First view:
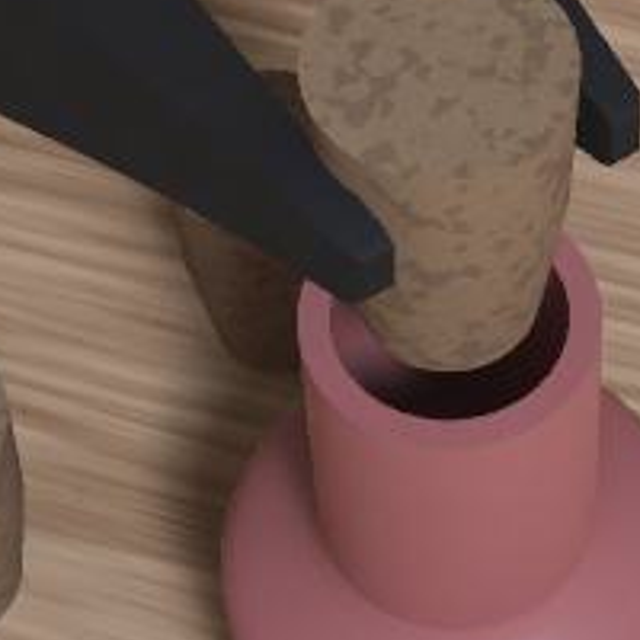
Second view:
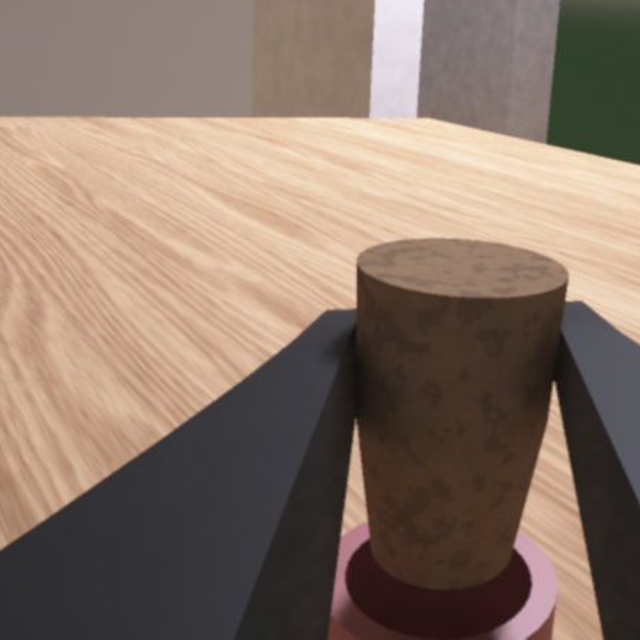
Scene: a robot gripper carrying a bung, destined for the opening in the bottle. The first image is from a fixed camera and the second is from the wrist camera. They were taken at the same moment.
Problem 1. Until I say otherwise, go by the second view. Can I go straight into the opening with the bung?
Yes. It's lined up and straight, so slide it straight in.
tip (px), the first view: [448, 292]
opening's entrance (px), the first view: [449, 315]
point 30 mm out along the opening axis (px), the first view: [441, 135]
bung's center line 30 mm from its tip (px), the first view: [441, 108]
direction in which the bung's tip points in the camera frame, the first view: [0.03, 0.65, 0.76]
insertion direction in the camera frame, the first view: [0.03, 0.65, 0.76]
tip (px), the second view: [441, 543]
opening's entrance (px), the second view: [439, 573]
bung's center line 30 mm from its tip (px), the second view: [459, 318]
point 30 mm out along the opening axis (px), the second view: [456, 352]
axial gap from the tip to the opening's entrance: 4 mm
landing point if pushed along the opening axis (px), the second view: [439, 573]
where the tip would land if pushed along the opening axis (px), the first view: [449, 316]
